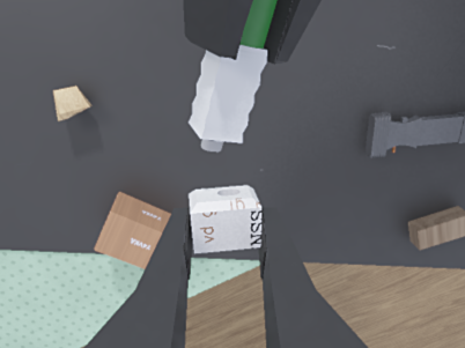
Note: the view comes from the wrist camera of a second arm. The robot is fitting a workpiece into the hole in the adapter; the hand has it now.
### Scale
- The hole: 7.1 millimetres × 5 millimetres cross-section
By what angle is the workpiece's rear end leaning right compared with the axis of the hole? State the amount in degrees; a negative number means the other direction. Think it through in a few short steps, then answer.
Tip at x=210, y=148
20 mm back along its center line: x=228, y=78
If it were straight, that would be at x=206, y=74
The difference has a component of 22.3 px right
At about 3.78 px/mm, that's 22.3 / 3.78 = 5.9 mm
Its rear end leans asin(5.9 / 20) = 17° that way, so its tip points left
=> 17

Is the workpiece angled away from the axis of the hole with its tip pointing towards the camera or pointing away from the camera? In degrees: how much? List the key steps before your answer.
If it were straight, the workpiece would be seen about 73° from end-on
It's seen about 68° from end-on
Its rear end leans 73 - 68 = 5° towards the camera, so its tip points away from the camera
=> Away, 5°

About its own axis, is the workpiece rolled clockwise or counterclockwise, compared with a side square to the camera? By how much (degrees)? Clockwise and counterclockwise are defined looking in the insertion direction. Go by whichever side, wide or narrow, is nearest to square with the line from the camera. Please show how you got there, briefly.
Across its tip, its midline runs from x=201, y=147 to x=220, y=149
Square to the camera, that would run from x=200, y=145 to x=221, y=151
So it's rolled about 26° counterclockwise
=> Counterclockwise, 26°

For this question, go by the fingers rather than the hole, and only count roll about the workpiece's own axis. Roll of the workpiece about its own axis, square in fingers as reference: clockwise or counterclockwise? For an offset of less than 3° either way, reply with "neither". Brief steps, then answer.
Across its tip, its midline runs from x=201, y=147 to x=220, y=149
Square in the fingers, that would run from x=202, y=149 to x=218, y=147
So it's rolled about 17° clockwise
=> Clockwise

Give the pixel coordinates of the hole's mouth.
x=228, y=192

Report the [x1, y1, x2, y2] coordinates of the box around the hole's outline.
[217, 188, 240, 195]

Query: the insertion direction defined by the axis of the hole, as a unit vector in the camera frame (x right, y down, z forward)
[0.04, 0.87, 0.50]

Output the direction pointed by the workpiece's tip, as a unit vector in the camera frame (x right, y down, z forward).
[-0.26, 0.79, 0.55]

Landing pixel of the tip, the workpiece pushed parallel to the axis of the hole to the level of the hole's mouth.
x=213, y=191
